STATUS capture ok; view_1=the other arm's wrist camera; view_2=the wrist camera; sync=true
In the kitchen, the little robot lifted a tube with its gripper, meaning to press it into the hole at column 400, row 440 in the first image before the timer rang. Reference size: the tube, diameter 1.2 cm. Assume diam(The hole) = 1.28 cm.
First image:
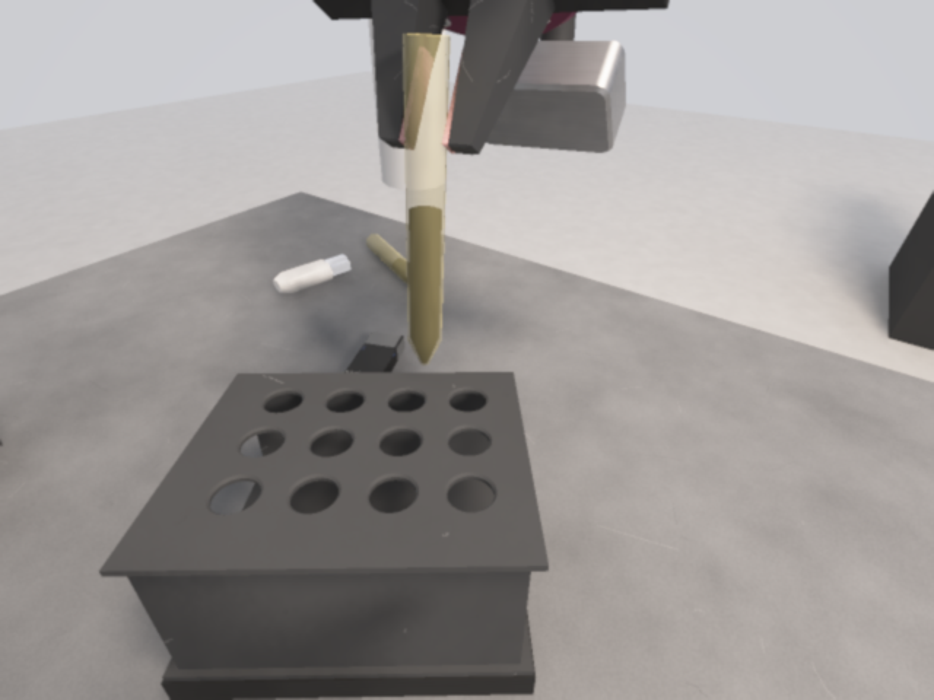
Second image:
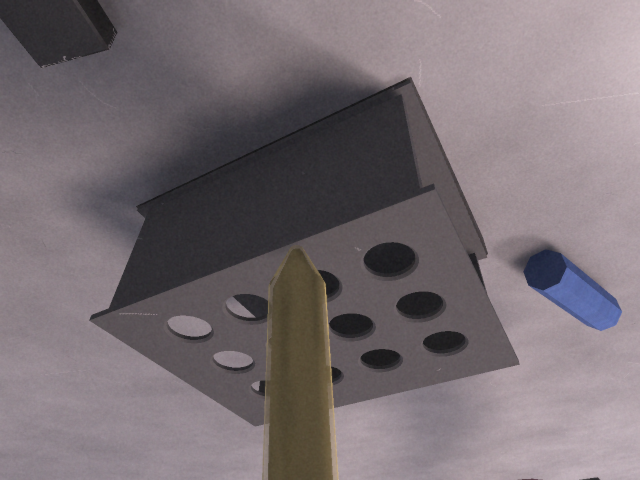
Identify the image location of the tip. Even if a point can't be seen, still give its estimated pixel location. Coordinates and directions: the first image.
[424, 363]
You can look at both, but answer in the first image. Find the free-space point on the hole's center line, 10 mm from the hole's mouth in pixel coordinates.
[398, 414]
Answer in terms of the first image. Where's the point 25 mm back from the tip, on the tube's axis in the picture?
[424, 303]
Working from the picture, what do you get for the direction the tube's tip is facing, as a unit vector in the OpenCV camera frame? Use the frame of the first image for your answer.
[-0.05, 0.83, 0.55]
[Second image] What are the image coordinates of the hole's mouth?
[350, 327]
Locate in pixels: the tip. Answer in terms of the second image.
[296, 249]
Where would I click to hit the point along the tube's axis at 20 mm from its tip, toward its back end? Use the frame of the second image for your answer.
[297, 325]
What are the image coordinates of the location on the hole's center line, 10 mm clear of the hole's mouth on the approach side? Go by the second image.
[351, 359]
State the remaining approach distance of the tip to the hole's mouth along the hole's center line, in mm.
3.4 mm
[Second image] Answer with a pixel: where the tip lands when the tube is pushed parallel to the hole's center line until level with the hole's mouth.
[297, 238]
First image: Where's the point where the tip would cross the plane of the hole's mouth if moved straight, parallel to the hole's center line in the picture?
[424, 371]
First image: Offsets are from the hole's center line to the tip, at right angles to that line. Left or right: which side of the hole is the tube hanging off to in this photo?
right
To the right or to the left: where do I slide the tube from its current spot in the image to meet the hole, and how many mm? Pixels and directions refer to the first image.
To the left, 9.6 mm
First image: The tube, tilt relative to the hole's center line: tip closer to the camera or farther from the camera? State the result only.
farther
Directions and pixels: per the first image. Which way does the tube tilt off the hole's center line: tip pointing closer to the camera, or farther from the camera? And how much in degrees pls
3 deg farther
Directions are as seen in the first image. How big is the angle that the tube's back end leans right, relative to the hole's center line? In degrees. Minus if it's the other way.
+2
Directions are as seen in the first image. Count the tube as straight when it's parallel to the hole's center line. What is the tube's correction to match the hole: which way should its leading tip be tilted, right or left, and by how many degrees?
Right, 2 degrees
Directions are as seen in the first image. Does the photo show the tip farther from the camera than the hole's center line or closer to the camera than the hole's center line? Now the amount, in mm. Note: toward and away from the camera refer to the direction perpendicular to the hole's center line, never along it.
37.7 mm farther
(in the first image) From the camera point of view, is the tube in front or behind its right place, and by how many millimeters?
Behind, 37.7 mm
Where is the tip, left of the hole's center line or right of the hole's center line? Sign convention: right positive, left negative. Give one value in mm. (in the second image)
-14.0
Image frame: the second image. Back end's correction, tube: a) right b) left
b
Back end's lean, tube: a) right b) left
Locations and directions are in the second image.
a
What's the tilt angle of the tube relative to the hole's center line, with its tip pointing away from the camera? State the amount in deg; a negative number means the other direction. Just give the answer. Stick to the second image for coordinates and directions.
-1
